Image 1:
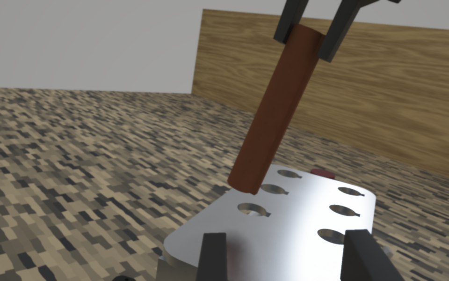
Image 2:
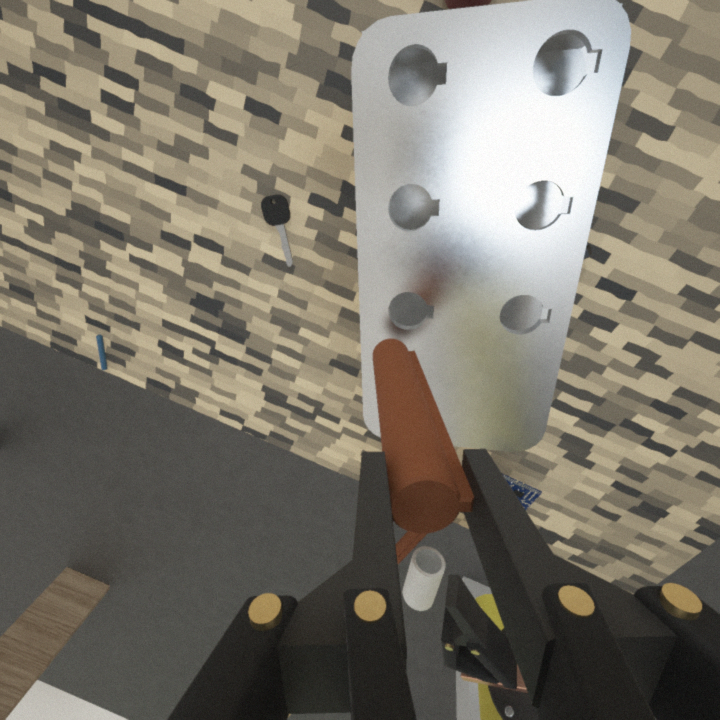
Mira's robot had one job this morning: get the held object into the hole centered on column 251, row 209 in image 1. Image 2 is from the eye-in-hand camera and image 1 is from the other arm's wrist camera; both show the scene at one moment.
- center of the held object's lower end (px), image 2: (390, 355)
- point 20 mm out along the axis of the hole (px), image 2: (403, 326)
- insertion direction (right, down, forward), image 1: [-0.16, 0.95, 0.25]
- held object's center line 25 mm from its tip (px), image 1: (256, 149)
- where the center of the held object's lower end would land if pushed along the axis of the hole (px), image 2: (395, 339)
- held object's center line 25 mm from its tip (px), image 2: (395, 377)

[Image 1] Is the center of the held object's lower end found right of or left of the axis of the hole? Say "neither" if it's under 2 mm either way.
left

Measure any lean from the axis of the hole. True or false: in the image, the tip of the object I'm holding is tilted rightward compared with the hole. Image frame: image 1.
False
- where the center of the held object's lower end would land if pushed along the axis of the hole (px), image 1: (234, 214)
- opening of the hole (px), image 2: (407, 311)
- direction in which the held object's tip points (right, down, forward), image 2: [-0.01, -0.37, 0.93]

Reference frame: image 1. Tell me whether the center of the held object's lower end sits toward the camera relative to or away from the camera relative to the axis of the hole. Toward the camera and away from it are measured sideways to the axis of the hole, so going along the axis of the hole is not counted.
toward

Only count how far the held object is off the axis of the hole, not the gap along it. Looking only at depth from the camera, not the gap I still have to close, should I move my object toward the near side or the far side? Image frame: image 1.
Toward the far side.
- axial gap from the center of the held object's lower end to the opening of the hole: 18 mm
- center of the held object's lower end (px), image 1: (239, 186)
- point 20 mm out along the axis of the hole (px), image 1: (257, 180)
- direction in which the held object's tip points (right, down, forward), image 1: [-0.37, 0.89, 0.25]

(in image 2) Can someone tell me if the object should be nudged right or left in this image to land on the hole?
It should be nudged right.

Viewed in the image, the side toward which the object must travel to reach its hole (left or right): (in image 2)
Right
